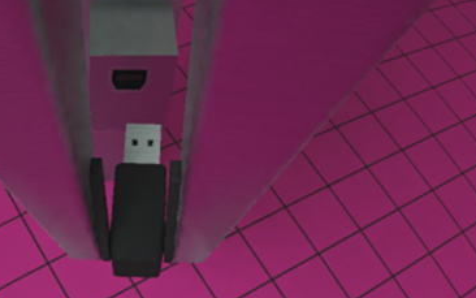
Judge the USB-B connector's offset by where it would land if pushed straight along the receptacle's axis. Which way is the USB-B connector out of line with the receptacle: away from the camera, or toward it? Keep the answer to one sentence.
It is out of line away from the camera.
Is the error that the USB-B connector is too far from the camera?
Yes
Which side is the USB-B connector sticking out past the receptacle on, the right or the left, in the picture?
right
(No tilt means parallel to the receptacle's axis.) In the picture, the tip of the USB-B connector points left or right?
right
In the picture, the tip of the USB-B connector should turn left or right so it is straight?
left
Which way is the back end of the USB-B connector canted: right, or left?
It's canted left.
